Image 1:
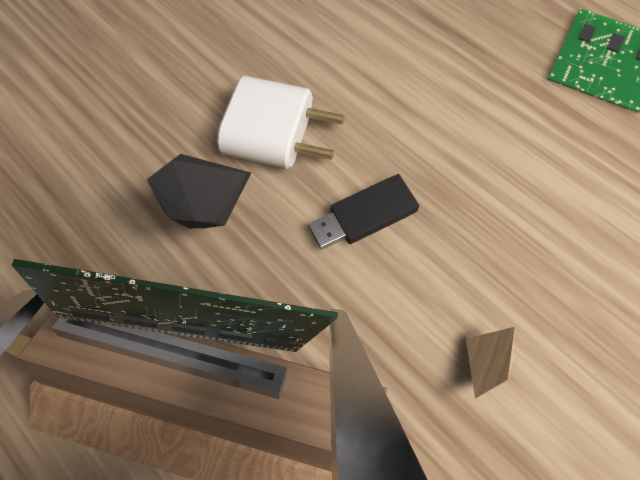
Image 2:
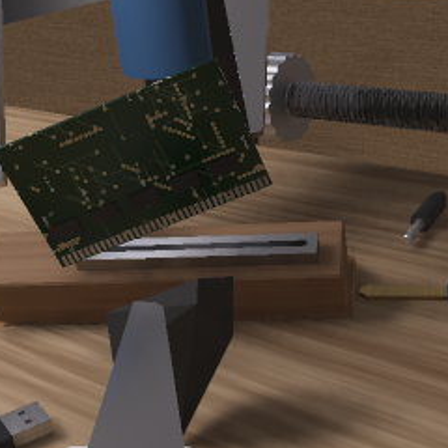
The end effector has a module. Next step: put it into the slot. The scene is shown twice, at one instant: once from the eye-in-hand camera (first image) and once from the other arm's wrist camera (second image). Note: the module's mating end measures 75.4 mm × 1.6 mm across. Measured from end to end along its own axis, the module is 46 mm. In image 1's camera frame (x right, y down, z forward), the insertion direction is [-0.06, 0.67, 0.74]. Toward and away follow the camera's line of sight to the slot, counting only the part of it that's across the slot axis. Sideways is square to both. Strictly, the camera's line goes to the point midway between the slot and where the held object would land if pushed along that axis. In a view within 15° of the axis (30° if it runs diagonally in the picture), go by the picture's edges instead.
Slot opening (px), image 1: (167,347)
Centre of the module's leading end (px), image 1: (183,333)
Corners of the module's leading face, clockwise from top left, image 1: (65,313), (291,346), (291,351), (63,318)
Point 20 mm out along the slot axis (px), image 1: (156,315)
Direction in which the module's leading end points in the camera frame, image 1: [-0.26, 0.39, 0.88]
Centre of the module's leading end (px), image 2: (166,225)
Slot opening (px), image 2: (194,246)
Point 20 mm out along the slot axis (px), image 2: (183,204)
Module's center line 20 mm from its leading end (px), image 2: (139,175)
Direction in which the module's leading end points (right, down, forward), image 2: [0.37, 0.82, 0.43]
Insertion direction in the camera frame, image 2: [0.12, 0.72, 0.68]
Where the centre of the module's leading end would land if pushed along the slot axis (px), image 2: (173,248)
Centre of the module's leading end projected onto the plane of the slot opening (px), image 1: (188,350)

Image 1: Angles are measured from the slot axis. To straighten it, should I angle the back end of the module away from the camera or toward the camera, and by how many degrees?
Away from the camera, 21 degrees

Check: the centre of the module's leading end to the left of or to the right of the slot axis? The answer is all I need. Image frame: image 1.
Right

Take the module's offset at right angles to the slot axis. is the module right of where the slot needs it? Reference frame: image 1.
yes

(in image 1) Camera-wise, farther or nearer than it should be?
Nearer

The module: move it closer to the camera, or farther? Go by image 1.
Farther

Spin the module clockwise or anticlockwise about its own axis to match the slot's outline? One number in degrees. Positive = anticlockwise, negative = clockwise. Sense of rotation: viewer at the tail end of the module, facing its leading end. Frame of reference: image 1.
-13

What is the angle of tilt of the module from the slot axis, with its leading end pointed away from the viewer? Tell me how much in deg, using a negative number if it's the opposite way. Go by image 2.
-19

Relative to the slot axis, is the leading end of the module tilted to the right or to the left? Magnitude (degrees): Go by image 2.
10° right

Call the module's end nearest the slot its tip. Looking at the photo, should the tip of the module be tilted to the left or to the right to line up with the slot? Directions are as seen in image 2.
To the left.
